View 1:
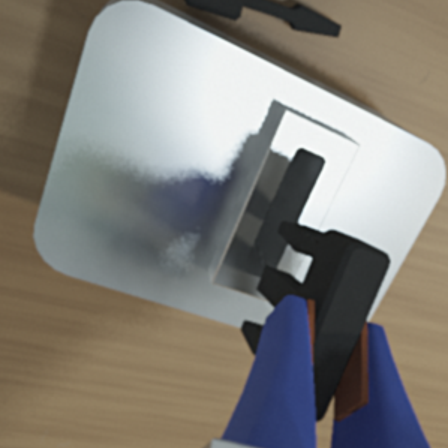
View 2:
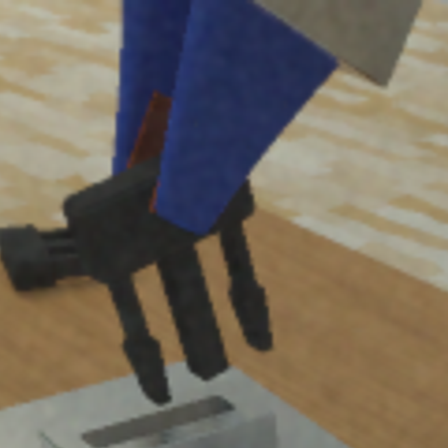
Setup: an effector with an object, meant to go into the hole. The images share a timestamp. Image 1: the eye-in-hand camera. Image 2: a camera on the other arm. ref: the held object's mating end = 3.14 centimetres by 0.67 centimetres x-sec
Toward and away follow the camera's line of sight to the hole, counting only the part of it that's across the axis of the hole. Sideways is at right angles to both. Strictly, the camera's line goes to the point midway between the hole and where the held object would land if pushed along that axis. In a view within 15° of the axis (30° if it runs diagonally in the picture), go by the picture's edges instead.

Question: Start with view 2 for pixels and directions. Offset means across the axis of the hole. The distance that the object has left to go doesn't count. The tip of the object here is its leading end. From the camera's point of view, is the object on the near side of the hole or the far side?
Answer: The far side.
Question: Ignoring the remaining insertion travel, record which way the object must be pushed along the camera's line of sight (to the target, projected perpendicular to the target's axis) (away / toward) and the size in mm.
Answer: Toward, 8.2 mm
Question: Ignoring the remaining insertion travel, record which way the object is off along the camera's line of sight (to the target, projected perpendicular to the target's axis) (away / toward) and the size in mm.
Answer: Away, 8.2 mm
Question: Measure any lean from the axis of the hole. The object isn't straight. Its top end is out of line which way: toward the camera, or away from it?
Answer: toward
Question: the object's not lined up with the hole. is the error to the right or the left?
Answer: to the right
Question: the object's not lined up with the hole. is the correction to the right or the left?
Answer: to the left
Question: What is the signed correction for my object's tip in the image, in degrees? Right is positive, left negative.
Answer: -11.3°
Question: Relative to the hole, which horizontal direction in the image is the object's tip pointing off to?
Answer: Right
